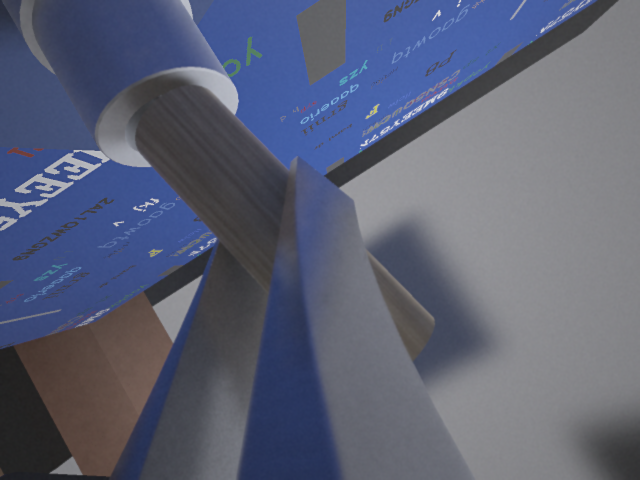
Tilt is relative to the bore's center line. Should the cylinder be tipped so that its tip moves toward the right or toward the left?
Its tip should move toward the right.
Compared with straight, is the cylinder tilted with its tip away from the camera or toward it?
It's tilted with its tip away from the camera.
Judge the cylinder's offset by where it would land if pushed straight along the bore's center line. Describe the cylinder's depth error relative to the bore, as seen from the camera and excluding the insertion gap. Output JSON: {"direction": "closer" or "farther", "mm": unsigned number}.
{"direction": "closer", "mm": 6.6}
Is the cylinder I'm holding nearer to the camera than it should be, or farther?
It's nearer than it should be.
